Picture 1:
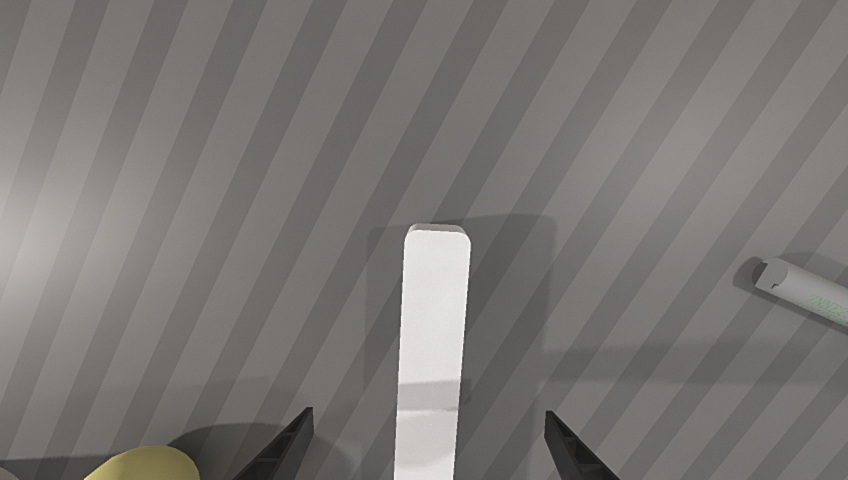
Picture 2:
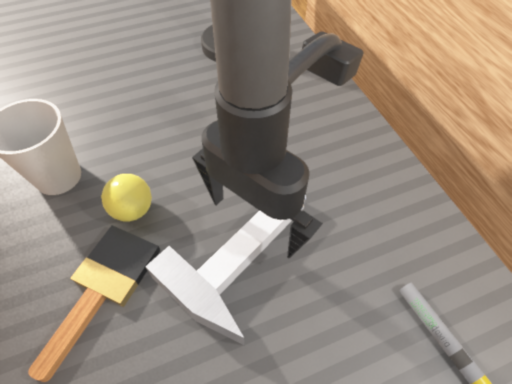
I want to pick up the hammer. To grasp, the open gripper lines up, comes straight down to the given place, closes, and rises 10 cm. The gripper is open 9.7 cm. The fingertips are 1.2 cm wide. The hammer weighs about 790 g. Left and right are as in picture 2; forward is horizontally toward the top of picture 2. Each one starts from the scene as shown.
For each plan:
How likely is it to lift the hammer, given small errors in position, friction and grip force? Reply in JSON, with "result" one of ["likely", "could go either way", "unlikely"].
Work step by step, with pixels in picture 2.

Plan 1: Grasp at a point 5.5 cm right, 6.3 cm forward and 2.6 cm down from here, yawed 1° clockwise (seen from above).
Open fingertips: [268, 171] and [333, 213]
Their height above the table: 1.2 cm
Way in: clear.
The fingers overlap it by 1.1 cm from their tips.
They meet a corner or a slope.
That's too steep for friction to hold.
Answer: {"result": "unlikely"}

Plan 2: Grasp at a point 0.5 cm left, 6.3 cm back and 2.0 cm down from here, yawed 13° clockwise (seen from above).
Open fingertips: [221, 256] and [279, 329]
Their height above the table: 1.8 cm
Way in: a finger hits the hammer at [225, 250].
Answer: {"result": "unlikely"}
